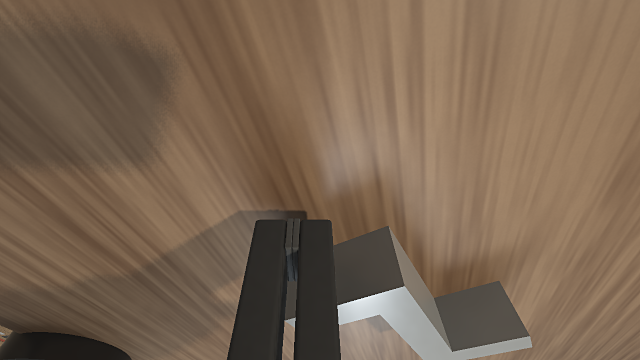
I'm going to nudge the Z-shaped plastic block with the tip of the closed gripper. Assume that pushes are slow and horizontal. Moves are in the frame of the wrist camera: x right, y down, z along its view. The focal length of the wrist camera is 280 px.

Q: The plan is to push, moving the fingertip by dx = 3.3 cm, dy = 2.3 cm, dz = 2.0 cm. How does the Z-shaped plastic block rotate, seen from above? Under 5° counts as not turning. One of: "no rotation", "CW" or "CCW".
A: no rotation
